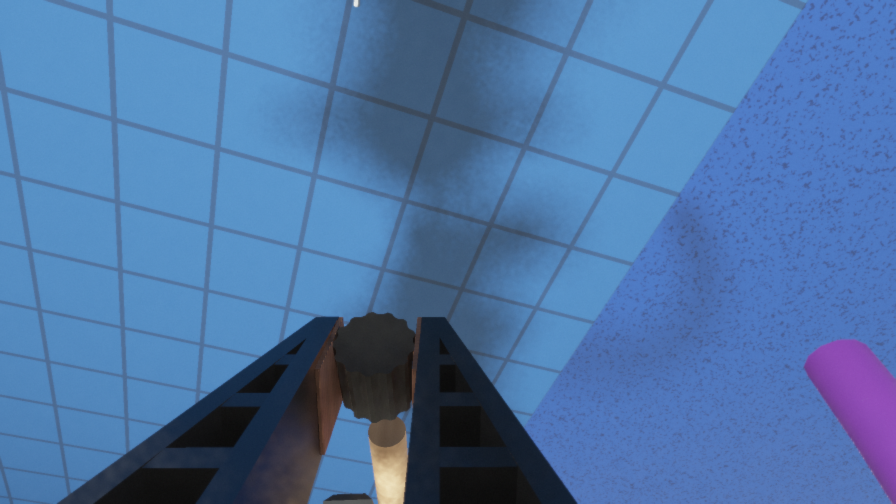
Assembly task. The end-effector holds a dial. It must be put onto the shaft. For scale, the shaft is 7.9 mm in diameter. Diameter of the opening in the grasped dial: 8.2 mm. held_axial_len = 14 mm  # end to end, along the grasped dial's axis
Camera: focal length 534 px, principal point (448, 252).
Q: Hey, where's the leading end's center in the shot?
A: (379, 389)

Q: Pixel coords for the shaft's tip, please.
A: (386, 430)

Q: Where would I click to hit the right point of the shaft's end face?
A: (405, 427)

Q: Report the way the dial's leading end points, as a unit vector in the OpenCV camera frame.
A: [-0.01, 0.77, 0.64]

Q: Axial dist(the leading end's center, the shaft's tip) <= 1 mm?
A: no

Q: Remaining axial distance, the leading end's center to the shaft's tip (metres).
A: 0.015 m

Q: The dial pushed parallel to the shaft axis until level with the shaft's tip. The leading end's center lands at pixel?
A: (385, 435)

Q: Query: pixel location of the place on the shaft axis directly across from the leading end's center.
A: (381, 383)

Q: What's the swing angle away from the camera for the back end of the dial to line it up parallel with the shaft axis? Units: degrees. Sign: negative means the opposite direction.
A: 3

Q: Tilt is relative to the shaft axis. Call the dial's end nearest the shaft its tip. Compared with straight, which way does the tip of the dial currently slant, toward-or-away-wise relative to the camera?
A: Away from the camera

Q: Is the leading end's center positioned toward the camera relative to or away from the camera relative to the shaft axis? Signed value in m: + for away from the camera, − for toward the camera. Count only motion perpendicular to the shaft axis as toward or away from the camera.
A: -0.001

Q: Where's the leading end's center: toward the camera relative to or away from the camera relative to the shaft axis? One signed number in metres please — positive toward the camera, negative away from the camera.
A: 0.001
